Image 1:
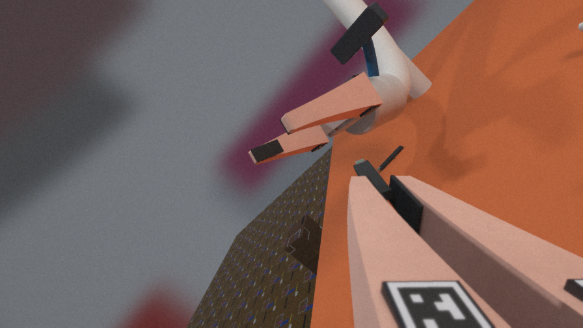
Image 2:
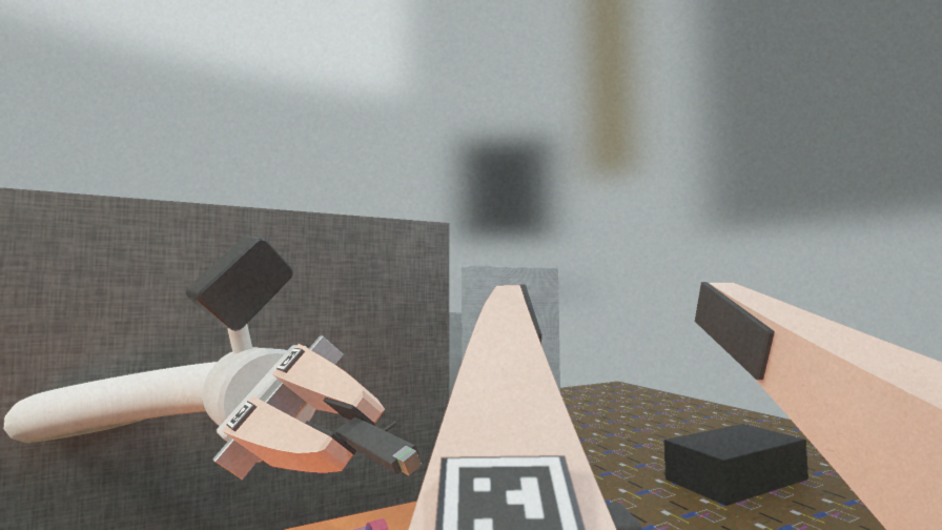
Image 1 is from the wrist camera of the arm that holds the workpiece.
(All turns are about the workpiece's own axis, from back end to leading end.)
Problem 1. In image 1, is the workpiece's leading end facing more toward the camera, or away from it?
away
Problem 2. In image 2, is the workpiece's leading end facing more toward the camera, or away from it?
toward
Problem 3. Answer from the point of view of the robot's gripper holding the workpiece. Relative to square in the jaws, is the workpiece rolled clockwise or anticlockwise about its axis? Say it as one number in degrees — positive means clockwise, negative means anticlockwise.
-22
